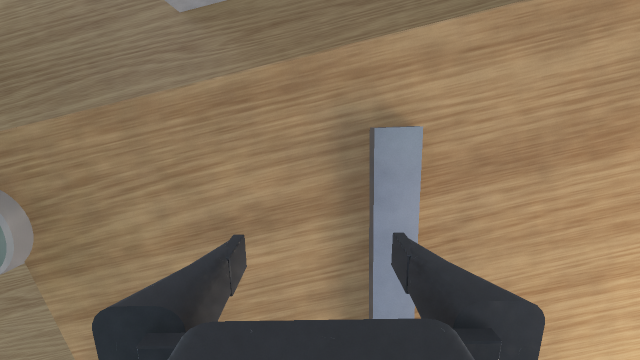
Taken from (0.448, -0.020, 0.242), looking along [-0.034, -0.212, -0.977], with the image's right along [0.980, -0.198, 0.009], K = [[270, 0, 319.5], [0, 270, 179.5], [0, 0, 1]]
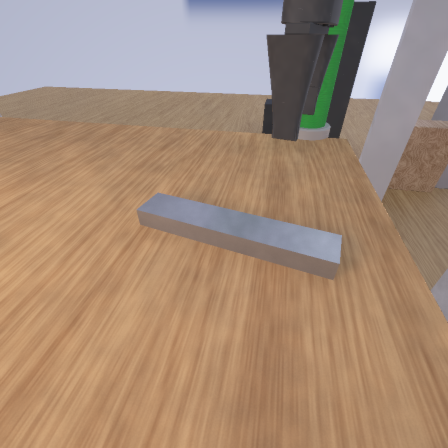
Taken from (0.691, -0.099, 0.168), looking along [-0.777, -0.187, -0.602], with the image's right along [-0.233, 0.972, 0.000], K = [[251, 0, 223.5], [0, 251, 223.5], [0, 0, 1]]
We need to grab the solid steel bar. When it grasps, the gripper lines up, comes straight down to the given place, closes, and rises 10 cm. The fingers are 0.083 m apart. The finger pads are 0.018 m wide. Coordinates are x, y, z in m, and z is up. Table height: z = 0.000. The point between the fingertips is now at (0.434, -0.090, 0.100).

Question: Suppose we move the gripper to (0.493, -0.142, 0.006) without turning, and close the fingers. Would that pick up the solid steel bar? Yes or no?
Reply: Yes
